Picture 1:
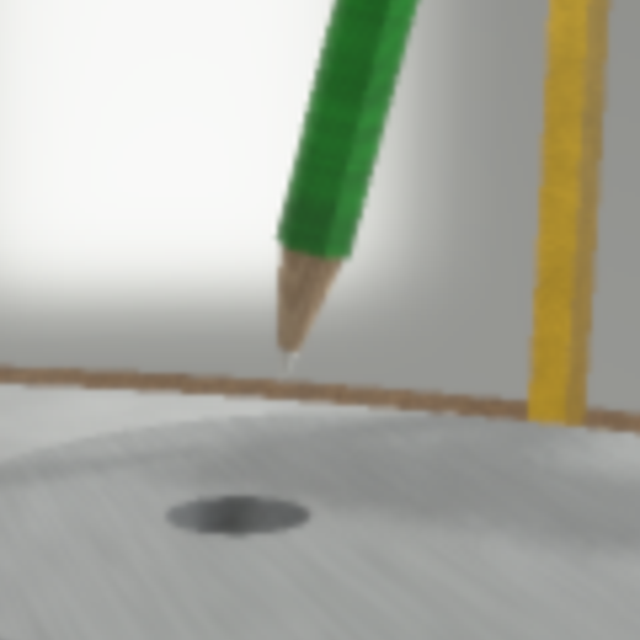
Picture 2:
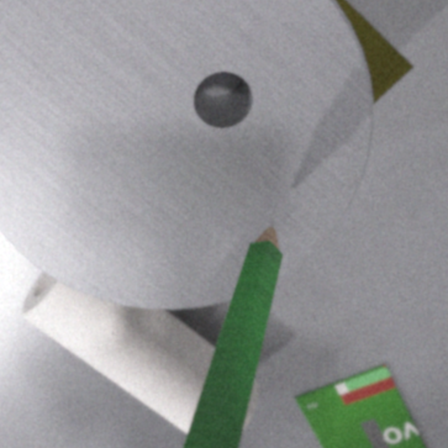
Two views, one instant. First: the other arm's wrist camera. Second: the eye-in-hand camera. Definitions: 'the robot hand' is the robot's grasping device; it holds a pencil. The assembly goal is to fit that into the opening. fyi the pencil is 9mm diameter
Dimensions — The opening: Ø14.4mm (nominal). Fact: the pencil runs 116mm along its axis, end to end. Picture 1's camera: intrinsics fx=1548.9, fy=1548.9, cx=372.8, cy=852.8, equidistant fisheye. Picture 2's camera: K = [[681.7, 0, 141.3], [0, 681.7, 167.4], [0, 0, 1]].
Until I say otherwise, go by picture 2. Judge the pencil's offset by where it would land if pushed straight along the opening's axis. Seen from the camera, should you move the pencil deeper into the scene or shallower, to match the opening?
Shallower
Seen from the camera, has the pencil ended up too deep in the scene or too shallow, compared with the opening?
Too deep
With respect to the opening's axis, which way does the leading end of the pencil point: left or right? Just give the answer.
right
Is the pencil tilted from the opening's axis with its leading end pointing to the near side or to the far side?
far side
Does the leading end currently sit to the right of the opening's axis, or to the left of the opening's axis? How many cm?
right, 0.46 cm
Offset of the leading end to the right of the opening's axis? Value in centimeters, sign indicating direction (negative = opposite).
+0.46
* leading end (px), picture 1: (280, 380)
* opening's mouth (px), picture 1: (237, 514)
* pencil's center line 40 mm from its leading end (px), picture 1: (363, 49)
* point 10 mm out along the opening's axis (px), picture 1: (238, 415)
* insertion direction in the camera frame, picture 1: [-0.03, 0.89, 0.46]
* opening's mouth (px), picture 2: (223, 100)
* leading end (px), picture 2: (272, 224)
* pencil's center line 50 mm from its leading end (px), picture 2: (239, 345)
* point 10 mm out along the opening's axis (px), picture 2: (225, 113)
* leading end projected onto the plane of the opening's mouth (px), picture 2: (268, 210)
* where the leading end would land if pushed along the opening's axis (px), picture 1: (279, 443)
